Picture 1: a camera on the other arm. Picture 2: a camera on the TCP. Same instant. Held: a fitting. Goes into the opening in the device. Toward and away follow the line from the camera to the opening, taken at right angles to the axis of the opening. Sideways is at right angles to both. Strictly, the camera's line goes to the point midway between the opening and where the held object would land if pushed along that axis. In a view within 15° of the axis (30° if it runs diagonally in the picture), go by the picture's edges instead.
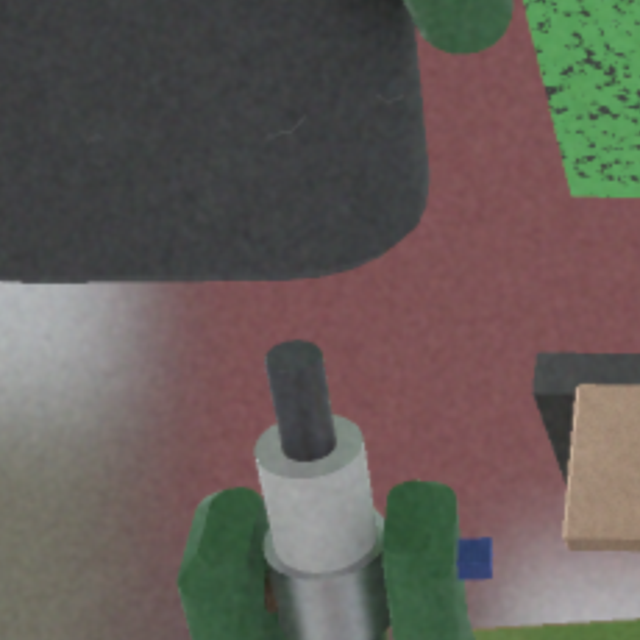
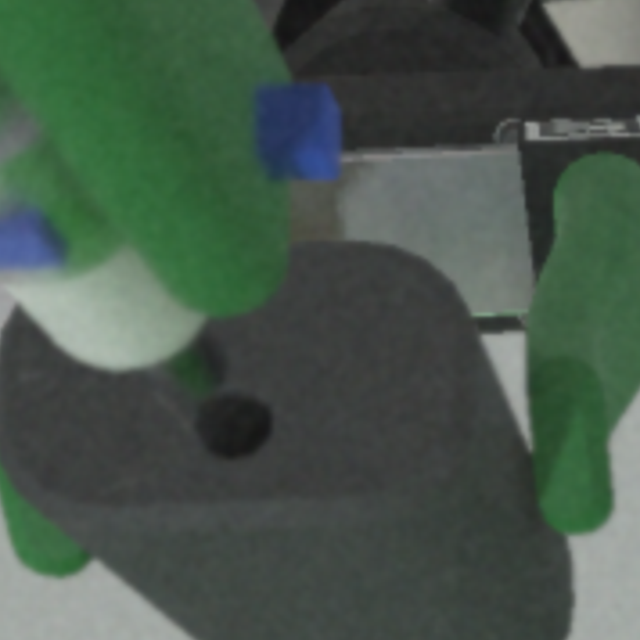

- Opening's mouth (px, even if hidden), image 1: [199, 186]
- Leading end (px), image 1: [293, 355]
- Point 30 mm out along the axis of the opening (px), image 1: [265, 496]
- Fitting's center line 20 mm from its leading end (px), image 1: [325, 531]
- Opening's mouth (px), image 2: [233, 422]
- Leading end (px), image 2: [189, 367]
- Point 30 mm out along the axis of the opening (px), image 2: [50, 195]
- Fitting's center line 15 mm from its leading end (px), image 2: [86, 240]
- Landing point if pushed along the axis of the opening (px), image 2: [282, 482]
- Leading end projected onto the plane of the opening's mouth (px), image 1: [257, 156]

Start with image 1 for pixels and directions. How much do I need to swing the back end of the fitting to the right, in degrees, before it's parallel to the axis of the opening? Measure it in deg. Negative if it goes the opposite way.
0

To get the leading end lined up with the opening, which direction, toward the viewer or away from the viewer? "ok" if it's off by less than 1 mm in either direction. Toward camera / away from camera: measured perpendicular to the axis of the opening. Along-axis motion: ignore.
Toward

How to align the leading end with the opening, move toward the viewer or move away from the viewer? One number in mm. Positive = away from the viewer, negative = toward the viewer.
-3.6

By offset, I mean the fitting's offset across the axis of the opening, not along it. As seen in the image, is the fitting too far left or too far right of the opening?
Too far right
